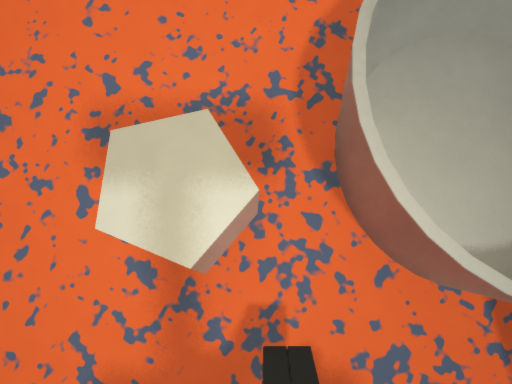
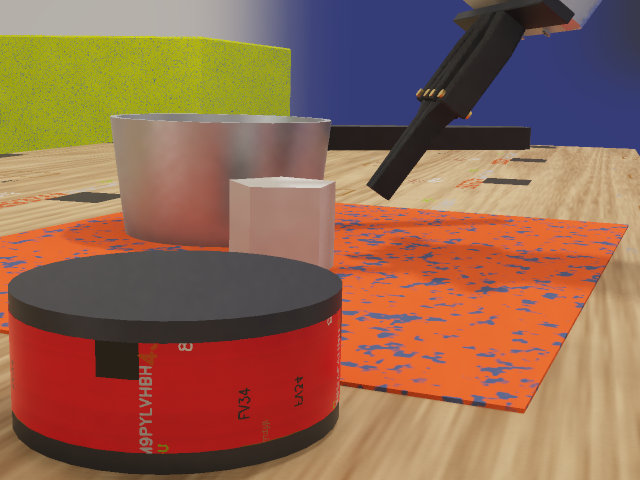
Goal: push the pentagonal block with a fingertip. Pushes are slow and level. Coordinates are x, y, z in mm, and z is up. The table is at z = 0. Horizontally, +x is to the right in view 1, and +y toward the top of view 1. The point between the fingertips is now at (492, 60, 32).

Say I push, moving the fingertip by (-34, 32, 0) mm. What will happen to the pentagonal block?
It slides, and turns clockwise by about 20° (seen from above).

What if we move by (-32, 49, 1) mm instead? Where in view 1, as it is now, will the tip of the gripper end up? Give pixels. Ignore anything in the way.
(183, 197)

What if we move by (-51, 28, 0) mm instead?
(119, 264)

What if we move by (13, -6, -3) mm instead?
(329, 380)

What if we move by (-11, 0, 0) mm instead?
(249, 361)

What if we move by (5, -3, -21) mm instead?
(296, 360)
